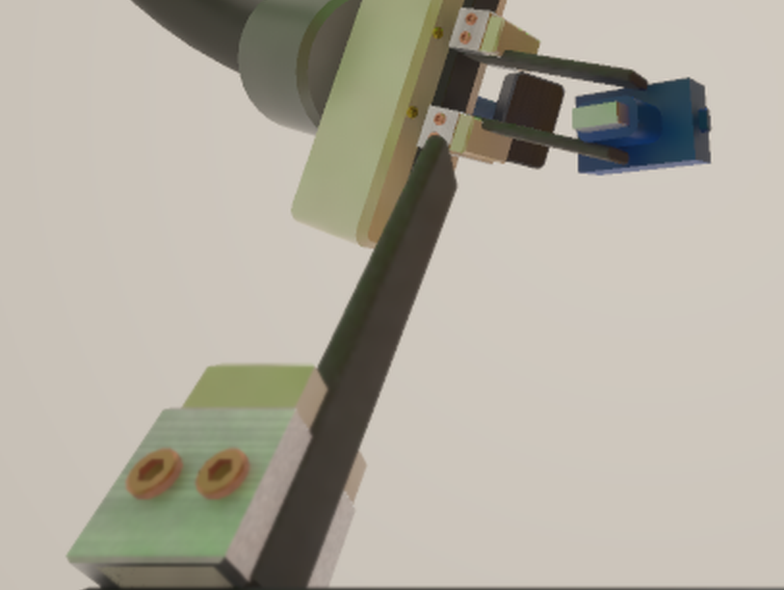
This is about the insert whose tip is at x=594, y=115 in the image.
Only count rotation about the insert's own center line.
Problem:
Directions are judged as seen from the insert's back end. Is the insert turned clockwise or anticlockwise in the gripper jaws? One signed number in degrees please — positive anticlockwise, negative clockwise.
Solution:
-18

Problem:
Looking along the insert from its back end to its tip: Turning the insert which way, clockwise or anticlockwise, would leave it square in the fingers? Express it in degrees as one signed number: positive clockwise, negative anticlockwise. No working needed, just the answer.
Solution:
-18

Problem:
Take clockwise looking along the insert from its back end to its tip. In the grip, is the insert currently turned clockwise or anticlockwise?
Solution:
clockwise
